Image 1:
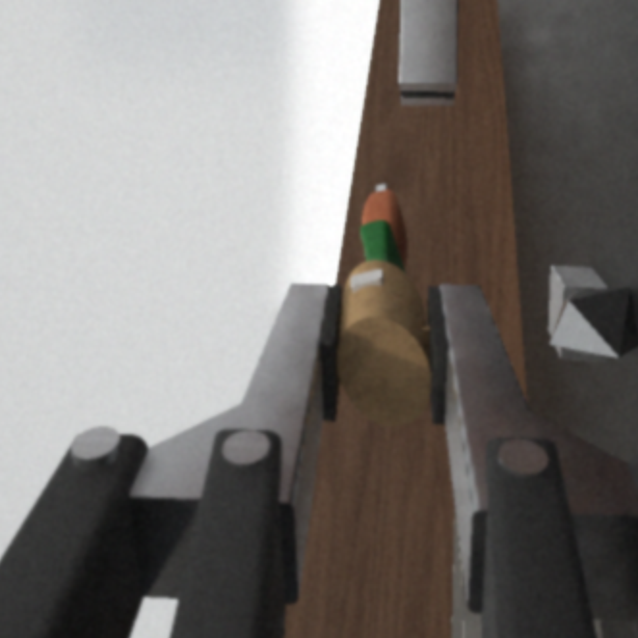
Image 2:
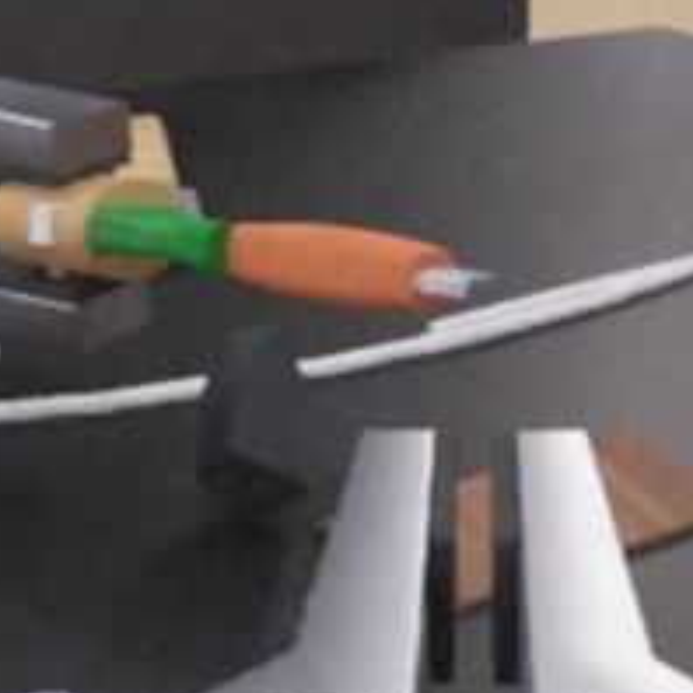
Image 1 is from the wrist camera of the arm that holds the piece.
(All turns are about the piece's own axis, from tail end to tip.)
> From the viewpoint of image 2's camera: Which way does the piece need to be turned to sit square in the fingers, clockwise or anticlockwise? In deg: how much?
16.6° anticlockwise
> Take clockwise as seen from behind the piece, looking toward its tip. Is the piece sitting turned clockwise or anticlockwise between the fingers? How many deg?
16.6° anticlockwise
